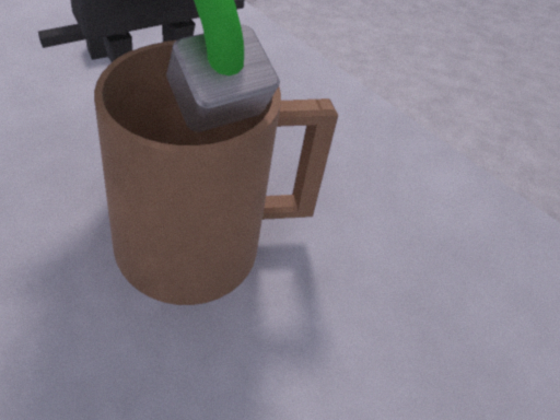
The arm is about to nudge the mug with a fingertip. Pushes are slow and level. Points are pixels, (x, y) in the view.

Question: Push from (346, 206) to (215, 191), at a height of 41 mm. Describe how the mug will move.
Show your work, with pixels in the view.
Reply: In the view, it goes mostly left.
The center of mass is at (198, 181). Projected to the push's height, it's at (197, 186).
The push's line passes through the center of mass.
Pushing left, through the center of mass, slides it with almost no turn.
Answer: It slides along with almost no turn.
